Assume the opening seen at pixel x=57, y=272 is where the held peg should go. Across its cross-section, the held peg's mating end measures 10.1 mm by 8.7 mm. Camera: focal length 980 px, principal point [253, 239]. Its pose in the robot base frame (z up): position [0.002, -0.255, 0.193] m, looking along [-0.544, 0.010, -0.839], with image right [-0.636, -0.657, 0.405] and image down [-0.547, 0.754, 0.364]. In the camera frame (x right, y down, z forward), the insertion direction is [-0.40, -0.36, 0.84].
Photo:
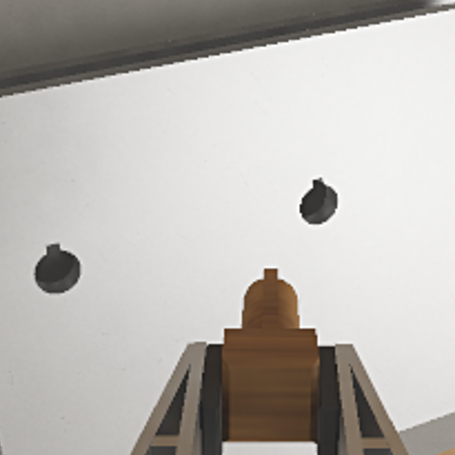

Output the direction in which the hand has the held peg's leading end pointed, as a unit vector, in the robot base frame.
[-0.35, -0.25, -0.90]

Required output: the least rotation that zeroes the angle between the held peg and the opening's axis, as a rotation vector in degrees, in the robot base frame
[15, -21, 0]

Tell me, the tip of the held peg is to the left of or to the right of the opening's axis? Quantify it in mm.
25 mm right

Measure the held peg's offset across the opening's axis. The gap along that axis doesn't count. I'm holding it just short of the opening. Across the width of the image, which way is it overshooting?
To the right.

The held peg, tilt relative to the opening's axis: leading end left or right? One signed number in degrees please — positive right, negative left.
24.9

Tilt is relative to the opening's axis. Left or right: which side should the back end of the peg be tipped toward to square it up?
Right

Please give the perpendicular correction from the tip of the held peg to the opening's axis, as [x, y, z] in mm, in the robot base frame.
[11.3, 23.4, 0.0]

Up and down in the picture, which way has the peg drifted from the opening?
Up

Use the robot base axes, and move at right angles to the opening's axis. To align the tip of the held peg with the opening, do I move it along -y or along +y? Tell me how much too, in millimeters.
23 mm +y
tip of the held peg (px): [270, 301]
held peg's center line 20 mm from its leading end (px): [270, 357]
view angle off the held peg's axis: 22.8 degrees
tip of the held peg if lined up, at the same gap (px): [123, 379]
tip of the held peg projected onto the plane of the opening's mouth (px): [180, 211]
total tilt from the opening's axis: 25.4 degrees
